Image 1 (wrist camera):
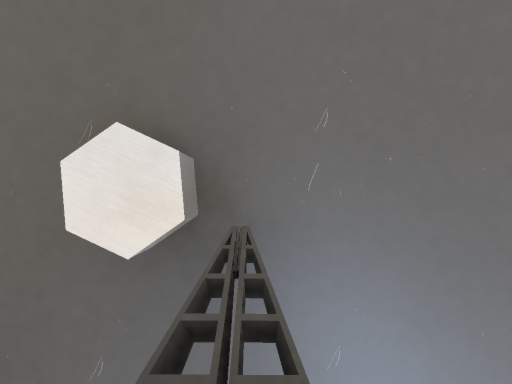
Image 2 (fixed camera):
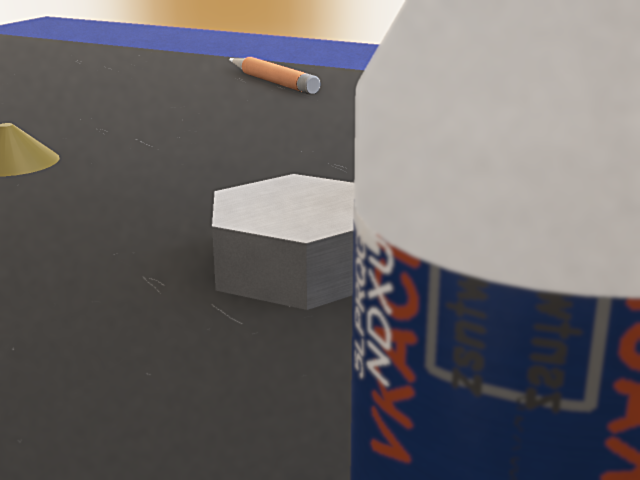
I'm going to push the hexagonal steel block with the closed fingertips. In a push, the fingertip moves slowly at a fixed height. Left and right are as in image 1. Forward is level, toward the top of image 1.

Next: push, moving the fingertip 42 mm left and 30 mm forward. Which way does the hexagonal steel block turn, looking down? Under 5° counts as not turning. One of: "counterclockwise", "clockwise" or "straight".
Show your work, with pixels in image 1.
The push goes from [240, 230] to [172, 180].
In image 1, it goes mostly left.
The center of mass is at [136, 190].
The push's line passes above the center of mass.
Pushing left, above the center of mass, turns it counterclockwise.
Answer: counterclockwise
